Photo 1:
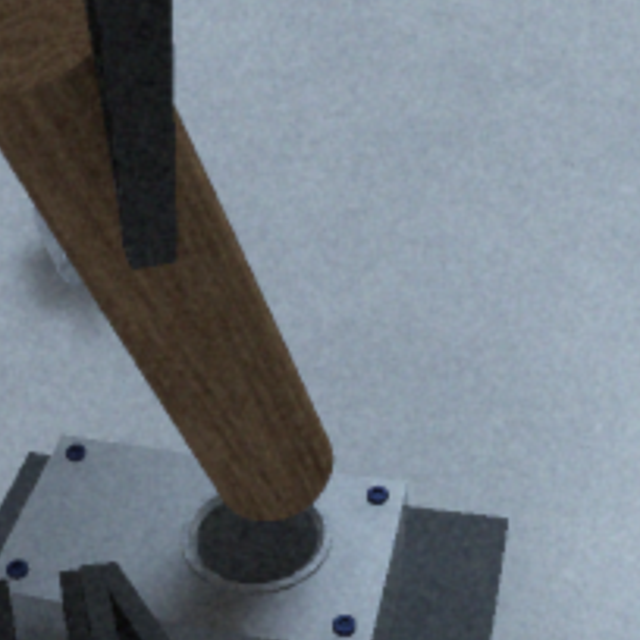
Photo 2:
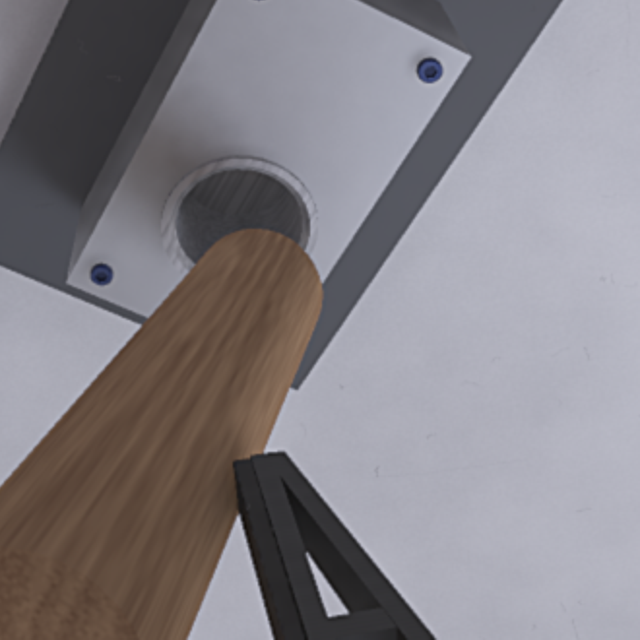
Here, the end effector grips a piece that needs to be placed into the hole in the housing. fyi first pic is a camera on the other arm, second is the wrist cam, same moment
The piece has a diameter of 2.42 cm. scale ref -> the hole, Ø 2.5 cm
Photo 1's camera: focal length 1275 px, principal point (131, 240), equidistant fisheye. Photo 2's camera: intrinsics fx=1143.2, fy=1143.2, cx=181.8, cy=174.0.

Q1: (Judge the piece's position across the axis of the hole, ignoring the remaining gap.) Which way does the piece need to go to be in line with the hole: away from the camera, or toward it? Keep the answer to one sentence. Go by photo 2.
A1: It needs to go toward the camera.

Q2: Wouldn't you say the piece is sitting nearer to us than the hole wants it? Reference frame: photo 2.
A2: No

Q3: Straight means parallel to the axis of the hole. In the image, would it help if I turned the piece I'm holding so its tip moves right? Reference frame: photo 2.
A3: No

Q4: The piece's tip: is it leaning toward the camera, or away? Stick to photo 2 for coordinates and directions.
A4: away

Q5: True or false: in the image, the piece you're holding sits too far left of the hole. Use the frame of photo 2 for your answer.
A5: False
